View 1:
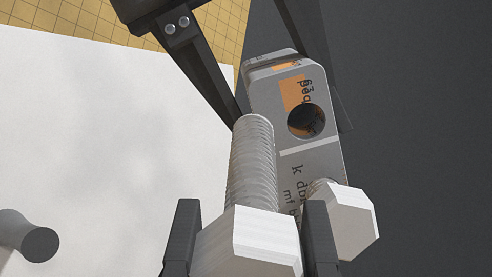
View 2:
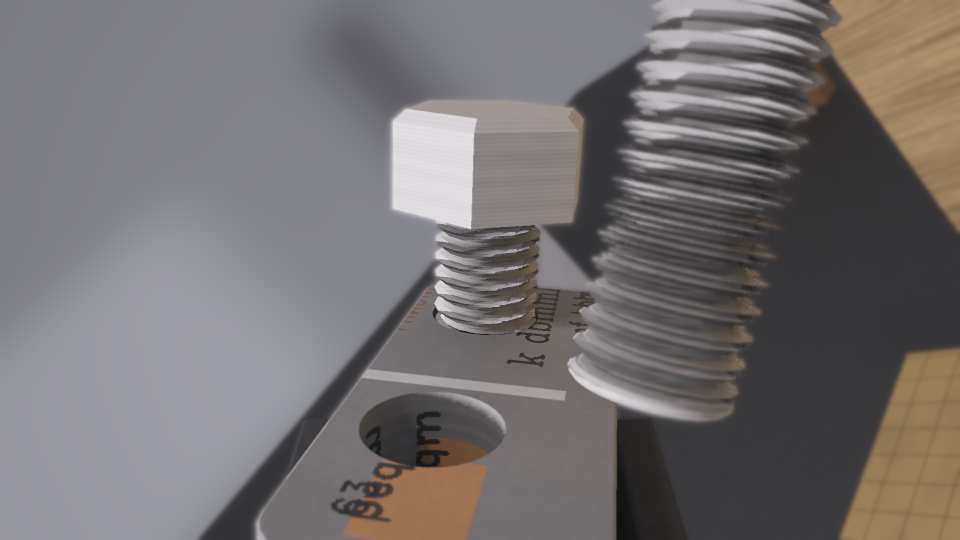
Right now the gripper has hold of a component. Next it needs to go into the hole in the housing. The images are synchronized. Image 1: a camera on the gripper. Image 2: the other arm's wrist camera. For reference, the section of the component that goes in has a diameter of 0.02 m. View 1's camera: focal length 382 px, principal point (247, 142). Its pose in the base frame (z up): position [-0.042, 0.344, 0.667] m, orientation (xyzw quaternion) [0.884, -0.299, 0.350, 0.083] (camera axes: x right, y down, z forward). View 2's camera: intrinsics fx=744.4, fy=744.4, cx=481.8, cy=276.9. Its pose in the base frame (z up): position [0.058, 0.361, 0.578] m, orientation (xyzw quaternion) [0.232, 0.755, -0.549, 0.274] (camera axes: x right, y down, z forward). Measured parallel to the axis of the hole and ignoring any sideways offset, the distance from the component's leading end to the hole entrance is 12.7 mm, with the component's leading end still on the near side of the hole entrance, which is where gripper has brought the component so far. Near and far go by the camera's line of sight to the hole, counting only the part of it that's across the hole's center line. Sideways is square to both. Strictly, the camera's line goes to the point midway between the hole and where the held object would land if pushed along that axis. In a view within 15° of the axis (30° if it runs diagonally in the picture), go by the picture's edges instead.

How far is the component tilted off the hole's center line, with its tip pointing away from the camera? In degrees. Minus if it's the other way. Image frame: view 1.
-9

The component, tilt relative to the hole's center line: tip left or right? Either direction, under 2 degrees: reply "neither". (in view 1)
right

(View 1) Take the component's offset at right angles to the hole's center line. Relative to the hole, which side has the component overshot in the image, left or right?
Left

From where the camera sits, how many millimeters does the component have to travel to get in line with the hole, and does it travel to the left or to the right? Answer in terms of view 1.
25.6 mm, to the right

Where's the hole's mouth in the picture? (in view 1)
(306, 121)

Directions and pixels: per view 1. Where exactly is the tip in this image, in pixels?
(252, 130)

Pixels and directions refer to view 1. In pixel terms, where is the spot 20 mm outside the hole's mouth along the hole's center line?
(315, 133)

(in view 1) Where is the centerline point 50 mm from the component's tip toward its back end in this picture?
(251, 200)

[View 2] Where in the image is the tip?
(647, 390)

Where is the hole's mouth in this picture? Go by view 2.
(432, 426)

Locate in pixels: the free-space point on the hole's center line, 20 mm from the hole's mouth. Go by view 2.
(434, 289)

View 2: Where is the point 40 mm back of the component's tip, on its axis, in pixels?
(734, 44)

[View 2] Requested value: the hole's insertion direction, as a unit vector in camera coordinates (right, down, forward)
[-0.03, 0.95, 0.32]

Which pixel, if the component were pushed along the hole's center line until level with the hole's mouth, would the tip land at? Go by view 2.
(636, 482)

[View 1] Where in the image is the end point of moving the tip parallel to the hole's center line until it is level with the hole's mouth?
(251, 123)

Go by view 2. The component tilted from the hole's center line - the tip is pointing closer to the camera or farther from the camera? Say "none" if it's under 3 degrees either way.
closer
